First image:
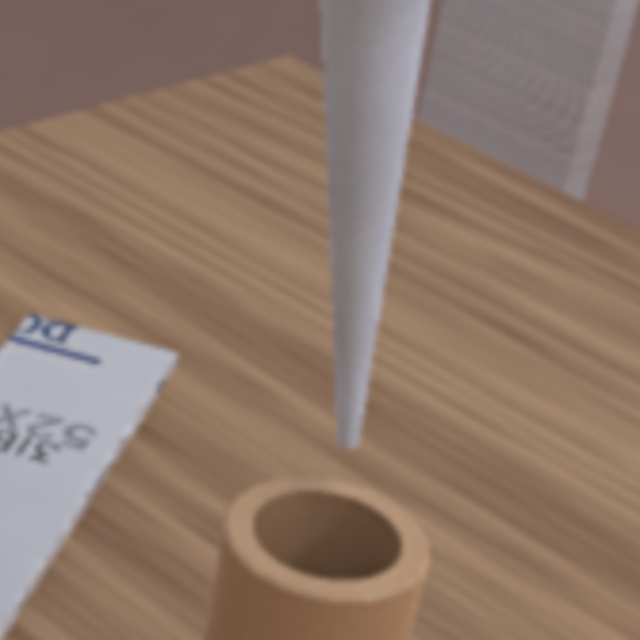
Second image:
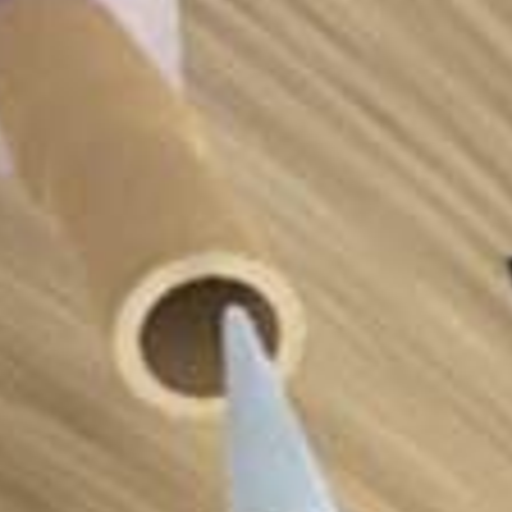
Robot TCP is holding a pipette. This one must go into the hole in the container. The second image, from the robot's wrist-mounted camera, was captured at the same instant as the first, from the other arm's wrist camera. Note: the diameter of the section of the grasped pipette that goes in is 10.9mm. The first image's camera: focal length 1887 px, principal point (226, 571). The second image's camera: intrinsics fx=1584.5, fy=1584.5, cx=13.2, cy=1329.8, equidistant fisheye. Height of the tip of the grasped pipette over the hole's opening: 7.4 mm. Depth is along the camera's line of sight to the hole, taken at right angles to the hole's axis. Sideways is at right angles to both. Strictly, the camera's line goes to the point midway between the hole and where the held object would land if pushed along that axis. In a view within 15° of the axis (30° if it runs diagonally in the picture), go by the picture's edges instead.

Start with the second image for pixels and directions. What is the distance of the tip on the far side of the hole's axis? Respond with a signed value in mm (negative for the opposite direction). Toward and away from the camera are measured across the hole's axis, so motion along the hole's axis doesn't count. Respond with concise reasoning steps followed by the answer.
The second image: tip at (234, 314), hole at (210, 338)
The first image: tip at (347, 443), hole at (327, 534)
Let g be the gap along the axis, d the offset away from the second image's camera, and s the offset to the right in the second image
s ≈ 3.6 mm
In the second image it looks -1.2 mm out along the axis: 0.47 g + 0.88 d - 0.02 s = -1.2
In the first image it looks 9.7 mm out along the axis: 0.82 g - 0.47 d + 0.31 s = 9.7
Solving: g = 7.5 mm, d = -5.3 mm
Answer: -5.3
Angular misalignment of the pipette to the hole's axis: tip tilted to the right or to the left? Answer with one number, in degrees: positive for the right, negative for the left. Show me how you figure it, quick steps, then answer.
Tip at (234, 314)
30 mm back along its center line: (266, 451)
If it were straight, that would be at (309, 450)
The difference has a component of 38.6 px to the left
At about 11.08 px/mm, that's 38.6 / 11.08 = 3.5 mm
Its rear end leans asin(3.5 / 30) = 7° that way, so its tip points to the right
Answer: 7
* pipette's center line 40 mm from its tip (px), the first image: (370, 73)
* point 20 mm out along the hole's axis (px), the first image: (363, 368)
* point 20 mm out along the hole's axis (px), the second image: (252, 420)
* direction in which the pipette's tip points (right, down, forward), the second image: [0.01, -0.88, 0.48]
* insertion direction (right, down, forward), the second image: [-0.12, -0.87, 0.48]
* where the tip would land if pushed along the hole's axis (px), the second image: (219, 287)
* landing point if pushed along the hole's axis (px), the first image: (335, 501)
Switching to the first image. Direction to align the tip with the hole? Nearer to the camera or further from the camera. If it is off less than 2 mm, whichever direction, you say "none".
nearer
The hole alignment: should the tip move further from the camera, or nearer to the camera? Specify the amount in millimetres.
nearer, 6.4 mm
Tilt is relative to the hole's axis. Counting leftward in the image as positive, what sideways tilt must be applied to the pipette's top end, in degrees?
-7°
